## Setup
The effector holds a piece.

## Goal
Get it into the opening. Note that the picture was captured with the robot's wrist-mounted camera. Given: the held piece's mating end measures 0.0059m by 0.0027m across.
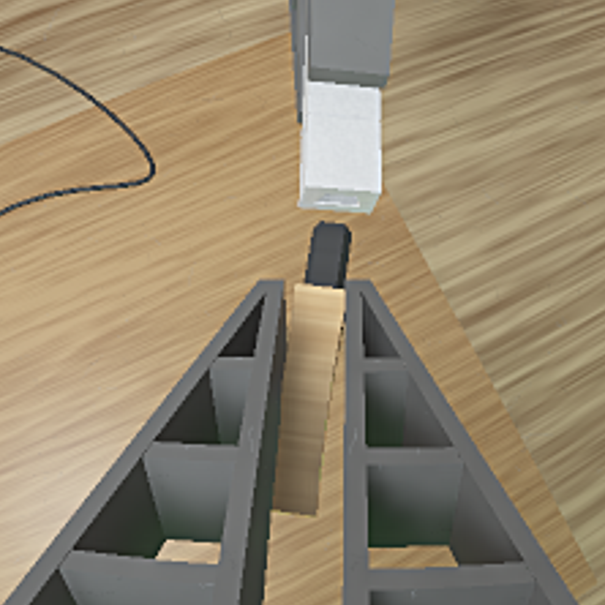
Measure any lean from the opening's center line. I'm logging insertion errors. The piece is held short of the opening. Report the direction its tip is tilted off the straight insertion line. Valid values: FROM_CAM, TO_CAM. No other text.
FROM_CAM
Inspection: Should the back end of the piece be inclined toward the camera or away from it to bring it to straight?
The back end should be inclined 3° away from the camera.
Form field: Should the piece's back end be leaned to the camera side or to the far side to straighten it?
The back end should be leaned 3° to the far side.
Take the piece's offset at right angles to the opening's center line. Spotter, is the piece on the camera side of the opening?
No
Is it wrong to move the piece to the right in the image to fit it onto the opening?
No
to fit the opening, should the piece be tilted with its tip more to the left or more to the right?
left
